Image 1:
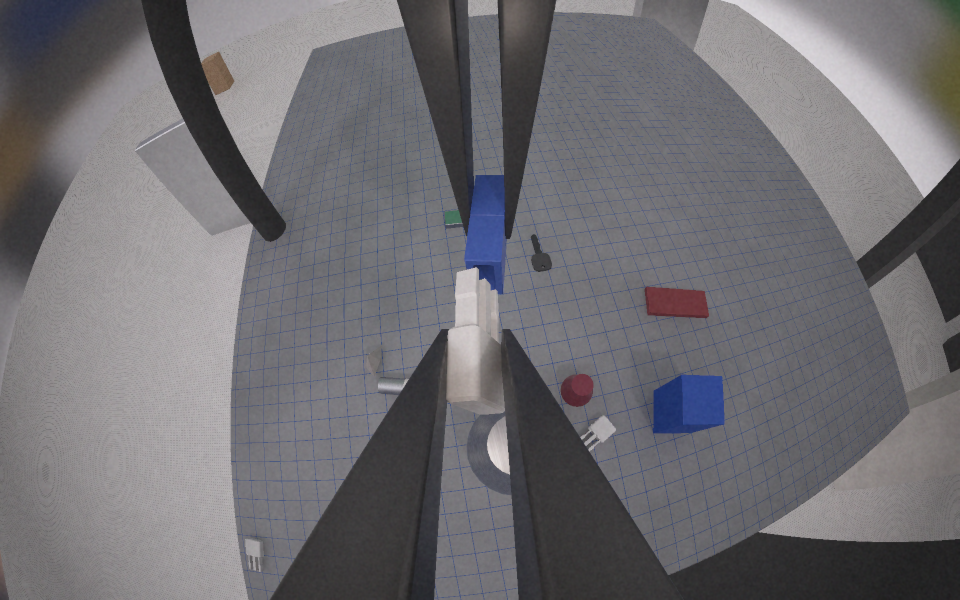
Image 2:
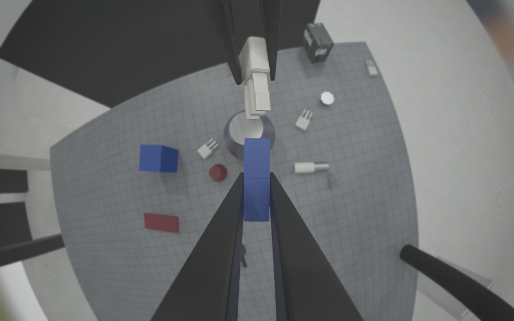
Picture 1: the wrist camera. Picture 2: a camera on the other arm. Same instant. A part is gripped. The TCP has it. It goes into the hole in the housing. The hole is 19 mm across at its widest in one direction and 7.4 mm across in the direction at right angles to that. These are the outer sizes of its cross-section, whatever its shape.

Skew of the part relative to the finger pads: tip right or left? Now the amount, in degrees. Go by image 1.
0°
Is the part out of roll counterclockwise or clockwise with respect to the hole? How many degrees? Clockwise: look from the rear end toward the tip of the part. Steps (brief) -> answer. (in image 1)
Across its tip, its midline runs from [468, 284] to [487, 280]
Matched to the hole, that would run from [467, 283] to [488, 282]
So it's rolled about 20° counterclockwise
Answer: counterclockwise, 20°
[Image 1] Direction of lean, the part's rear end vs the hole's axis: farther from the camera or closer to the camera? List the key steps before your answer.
If it were straight, the part would be seen about 61° from end-on
It's seen about 60° from end-on
Its rear end leans 61 - 60 = 1° closer to the camera, so its tip points farther from the camera
Answer: closer
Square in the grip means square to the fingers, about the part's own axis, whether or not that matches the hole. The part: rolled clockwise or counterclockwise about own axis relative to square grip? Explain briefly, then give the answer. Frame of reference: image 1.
Across its tip, its midline runs from [468, 284] to [487, 280]
Square in the fingers, that would run from [467, 282] to [488, 282]
So it's rolled about 25° counterclockwise
Answer: counterclockwise
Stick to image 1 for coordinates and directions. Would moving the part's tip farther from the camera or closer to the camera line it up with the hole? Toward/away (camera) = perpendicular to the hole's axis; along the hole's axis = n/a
farther
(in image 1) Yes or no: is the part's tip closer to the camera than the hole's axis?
yes
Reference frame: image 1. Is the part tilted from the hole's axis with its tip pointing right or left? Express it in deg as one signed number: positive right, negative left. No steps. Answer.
-5
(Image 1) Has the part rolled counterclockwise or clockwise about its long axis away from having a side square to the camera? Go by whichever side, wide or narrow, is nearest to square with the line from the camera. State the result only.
counterclockwise
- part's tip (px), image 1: [478, 282]
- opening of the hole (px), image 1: [485, 278]
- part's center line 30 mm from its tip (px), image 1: [478, 375]
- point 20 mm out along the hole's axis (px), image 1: [480, 329]
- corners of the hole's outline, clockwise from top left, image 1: [472, 264], [493, 265], [496, 291], [477, 290]
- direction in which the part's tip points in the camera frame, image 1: [0.00, -0.89, 0.46]
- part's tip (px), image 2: [257, 115]
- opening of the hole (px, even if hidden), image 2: [257, 141]
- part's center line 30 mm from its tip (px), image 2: [252, 62]
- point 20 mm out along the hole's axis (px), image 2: [257, 107]
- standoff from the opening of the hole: 10.5 mm
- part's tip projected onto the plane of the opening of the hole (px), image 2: [257, 136]
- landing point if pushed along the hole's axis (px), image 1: [481, 254]
